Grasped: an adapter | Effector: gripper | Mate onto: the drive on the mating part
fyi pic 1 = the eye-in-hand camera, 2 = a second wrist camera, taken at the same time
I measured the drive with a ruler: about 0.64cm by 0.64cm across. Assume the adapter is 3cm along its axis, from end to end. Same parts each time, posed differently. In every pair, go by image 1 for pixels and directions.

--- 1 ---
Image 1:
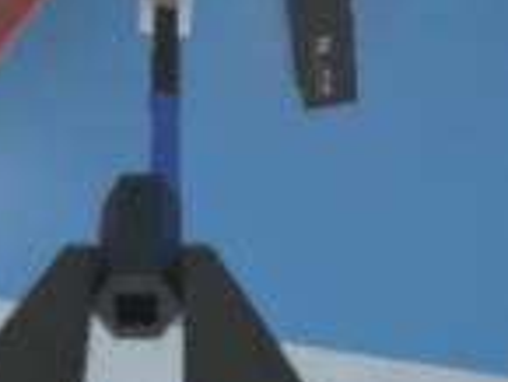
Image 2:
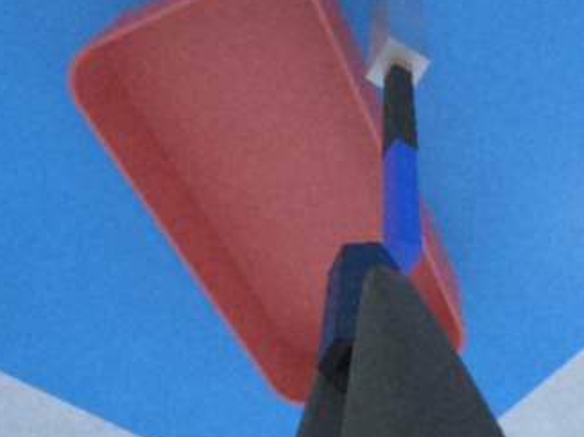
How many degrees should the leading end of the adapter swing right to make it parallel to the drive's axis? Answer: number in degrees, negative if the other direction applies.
0

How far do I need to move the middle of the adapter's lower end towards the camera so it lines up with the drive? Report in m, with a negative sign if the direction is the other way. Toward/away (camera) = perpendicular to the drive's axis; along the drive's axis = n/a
-0.0064
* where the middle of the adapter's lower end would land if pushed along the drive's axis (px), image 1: (142, 192)
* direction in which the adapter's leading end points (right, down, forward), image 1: [0.00, -0.61, 0.79]

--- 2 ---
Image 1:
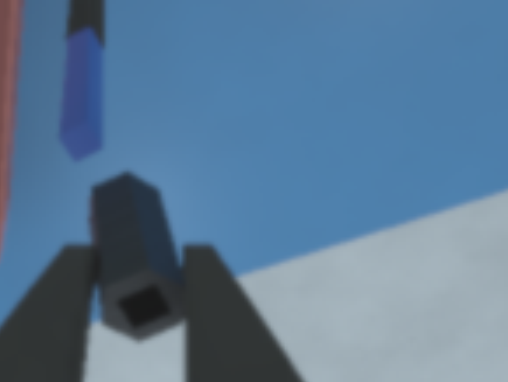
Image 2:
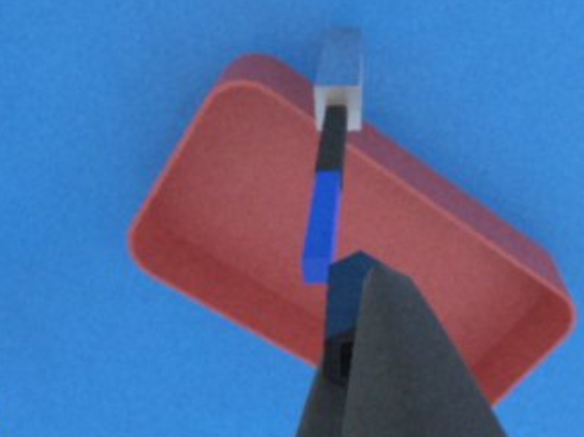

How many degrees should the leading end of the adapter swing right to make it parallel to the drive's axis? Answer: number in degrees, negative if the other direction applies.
5

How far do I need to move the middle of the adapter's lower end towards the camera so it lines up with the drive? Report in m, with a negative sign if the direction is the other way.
0.0064
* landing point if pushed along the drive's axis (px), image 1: (122, 172)
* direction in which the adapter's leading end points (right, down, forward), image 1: [-0.15, -0.58, 0.80]

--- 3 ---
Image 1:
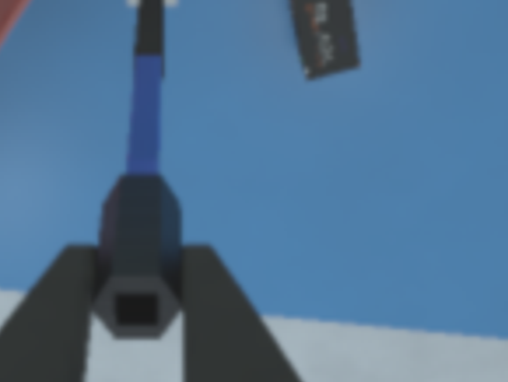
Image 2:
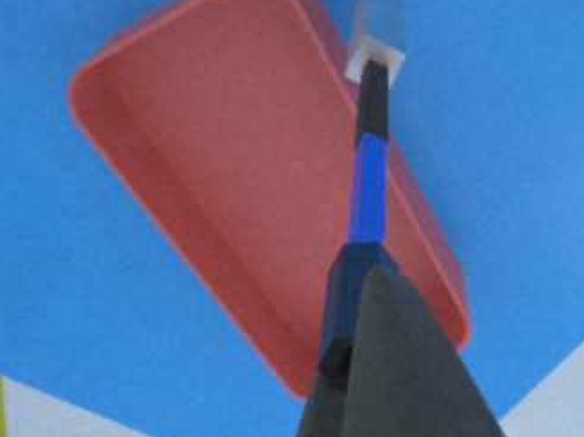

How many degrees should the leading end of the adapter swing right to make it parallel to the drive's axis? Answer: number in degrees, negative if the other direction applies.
0

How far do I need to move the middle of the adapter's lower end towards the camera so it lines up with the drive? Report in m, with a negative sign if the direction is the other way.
0.0000
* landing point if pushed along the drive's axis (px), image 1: (143, 174)
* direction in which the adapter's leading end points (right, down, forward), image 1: [0.00, -0.61, 0.79]

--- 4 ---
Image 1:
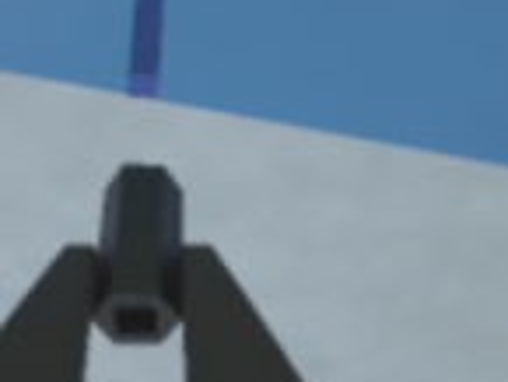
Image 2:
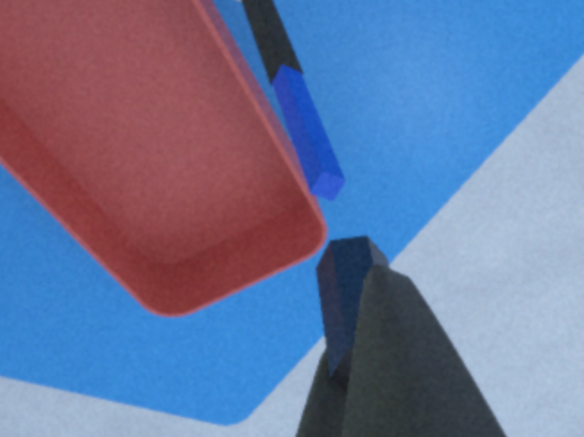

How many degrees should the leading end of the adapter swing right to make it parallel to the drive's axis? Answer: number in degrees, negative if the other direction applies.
0

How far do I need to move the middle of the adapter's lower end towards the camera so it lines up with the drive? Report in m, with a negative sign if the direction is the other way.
-0.0030
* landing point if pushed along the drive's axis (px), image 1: (151, 76)
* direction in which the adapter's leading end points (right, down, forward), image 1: [0.02, -0.74, 0.67]
